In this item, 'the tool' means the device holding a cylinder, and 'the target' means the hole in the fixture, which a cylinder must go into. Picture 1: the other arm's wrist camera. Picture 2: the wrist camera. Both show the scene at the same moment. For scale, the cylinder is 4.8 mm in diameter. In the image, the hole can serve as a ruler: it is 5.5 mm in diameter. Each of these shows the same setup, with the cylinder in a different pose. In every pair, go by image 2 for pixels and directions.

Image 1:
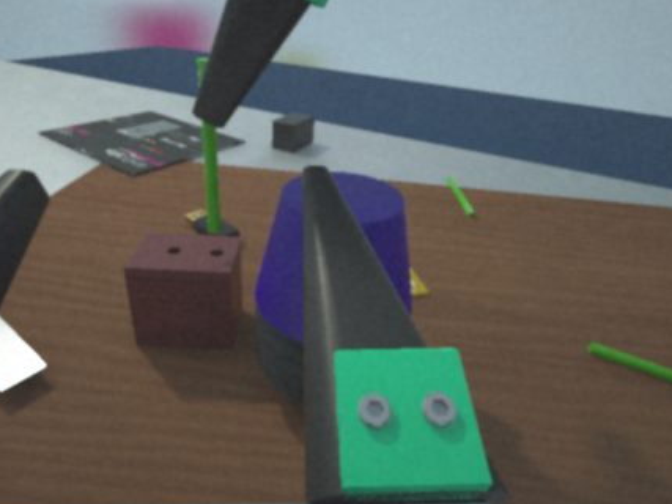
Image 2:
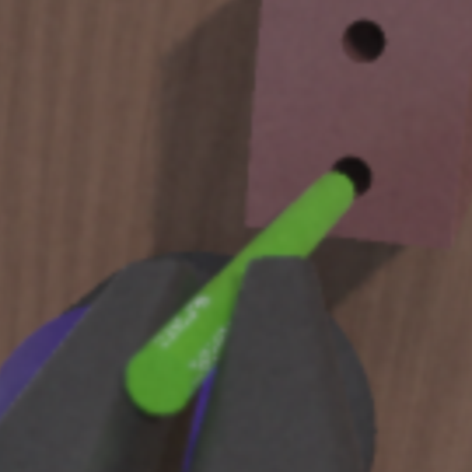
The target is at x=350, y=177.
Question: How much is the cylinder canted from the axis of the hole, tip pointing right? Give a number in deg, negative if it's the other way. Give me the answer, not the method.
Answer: 0
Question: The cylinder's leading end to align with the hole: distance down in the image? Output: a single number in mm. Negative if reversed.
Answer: +0.2
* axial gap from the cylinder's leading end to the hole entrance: 10.5 mm

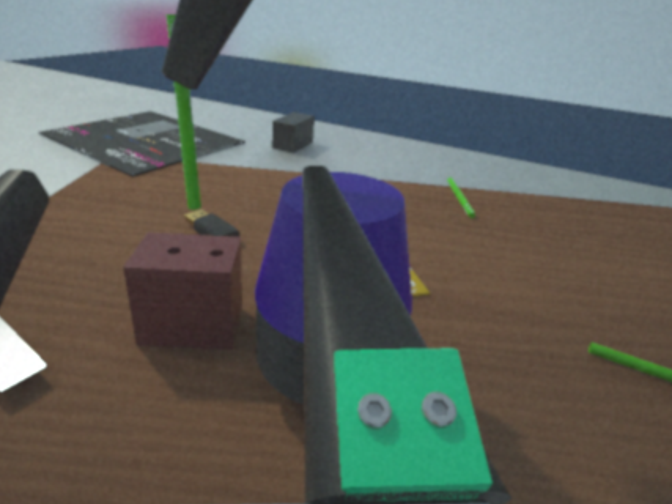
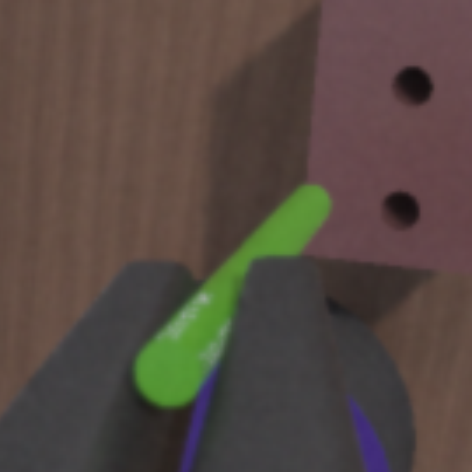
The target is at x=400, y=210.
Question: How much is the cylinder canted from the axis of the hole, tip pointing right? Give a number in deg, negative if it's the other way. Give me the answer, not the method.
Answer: -3
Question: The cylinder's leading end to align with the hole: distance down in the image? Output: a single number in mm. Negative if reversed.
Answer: +6.4
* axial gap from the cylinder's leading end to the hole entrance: 24.0 mm

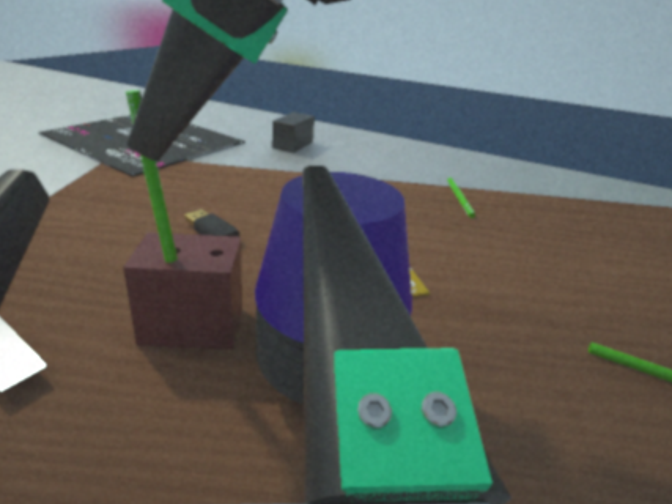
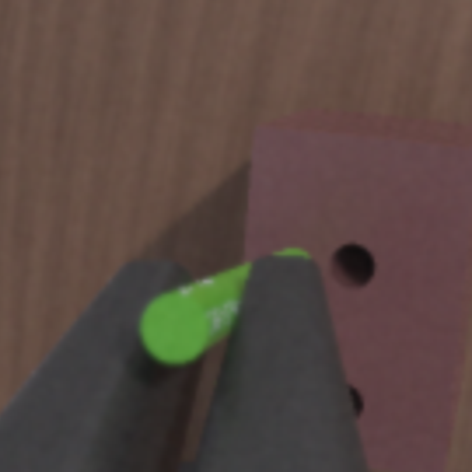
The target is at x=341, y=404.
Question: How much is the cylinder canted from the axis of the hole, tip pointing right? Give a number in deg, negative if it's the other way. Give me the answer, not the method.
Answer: -3
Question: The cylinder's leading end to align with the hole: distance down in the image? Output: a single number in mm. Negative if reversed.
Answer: +16.9
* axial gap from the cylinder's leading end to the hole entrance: 0.5 mm
